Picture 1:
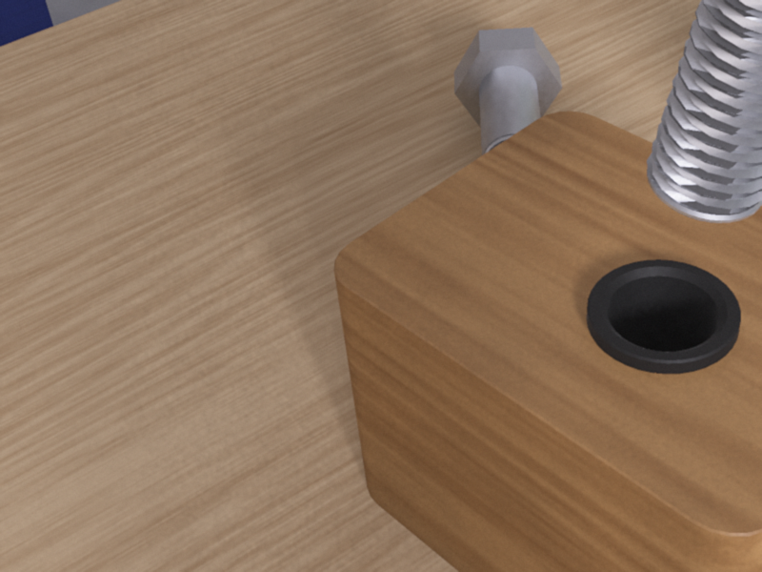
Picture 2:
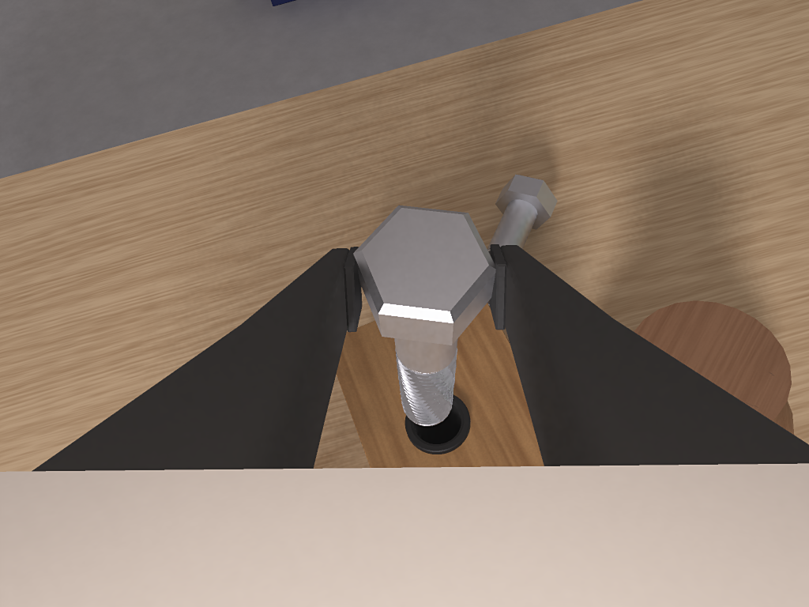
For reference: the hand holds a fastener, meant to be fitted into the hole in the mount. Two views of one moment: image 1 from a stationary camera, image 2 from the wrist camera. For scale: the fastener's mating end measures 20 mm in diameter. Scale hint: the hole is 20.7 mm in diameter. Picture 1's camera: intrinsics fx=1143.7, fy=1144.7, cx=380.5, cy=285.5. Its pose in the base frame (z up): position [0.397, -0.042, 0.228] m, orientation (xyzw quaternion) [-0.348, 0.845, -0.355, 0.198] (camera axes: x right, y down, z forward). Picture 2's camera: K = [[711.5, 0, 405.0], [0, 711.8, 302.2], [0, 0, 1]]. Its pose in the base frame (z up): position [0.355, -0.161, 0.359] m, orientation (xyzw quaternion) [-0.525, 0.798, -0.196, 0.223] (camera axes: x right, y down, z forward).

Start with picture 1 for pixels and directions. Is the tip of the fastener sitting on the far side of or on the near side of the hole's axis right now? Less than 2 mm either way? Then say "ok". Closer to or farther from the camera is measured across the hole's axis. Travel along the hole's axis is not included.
Near side
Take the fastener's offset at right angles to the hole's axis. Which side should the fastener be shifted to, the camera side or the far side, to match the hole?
The far side, 6 mm.
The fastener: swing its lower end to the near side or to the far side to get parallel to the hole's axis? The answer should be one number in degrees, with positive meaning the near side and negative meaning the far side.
+2
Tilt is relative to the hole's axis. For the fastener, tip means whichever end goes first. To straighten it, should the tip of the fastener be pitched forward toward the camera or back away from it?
The tip should be pitched forward toward the camera.
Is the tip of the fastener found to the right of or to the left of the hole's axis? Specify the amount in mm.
Right, 4 mm
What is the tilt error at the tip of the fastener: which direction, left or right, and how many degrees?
Left, 10°
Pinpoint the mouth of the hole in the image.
[663, 307]
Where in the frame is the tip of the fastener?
[704, 184]
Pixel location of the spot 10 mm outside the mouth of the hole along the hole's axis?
[667, 267]
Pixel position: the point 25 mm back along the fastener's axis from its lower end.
[751, 58]
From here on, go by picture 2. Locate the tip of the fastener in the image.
[427, 402]
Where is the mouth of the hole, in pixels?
[437, 420]
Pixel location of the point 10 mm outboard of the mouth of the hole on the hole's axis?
[434, 410]
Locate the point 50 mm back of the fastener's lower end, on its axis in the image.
[426, 353]
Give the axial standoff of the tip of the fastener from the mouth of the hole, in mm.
34 mm
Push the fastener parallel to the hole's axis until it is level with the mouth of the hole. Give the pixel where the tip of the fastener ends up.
[437, 436]
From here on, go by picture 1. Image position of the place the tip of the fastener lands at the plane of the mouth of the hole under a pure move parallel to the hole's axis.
[685, 332]
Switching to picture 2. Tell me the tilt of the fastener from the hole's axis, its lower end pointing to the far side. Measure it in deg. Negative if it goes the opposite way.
+9
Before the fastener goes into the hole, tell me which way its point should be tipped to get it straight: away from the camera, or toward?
Toward
